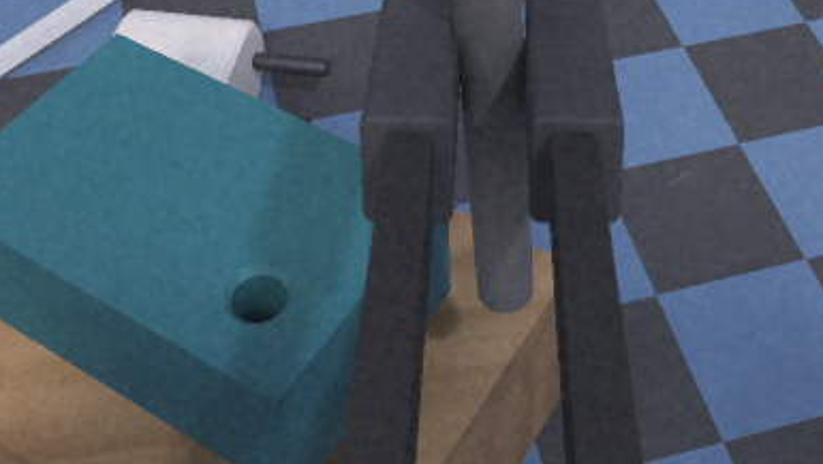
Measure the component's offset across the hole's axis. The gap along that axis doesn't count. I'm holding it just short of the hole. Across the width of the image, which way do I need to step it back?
To the left.
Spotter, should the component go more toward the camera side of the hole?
No
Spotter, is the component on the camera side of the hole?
Yes
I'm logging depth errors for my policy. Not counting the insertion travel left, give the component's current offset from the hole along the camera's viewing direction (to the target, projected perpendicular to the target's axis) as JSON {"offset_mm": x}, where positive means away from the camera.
{"offset_mm": -6}
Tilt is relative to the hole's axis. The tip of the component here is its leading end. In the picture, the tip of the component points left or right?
right
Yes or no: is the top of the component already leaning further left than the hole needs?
yes
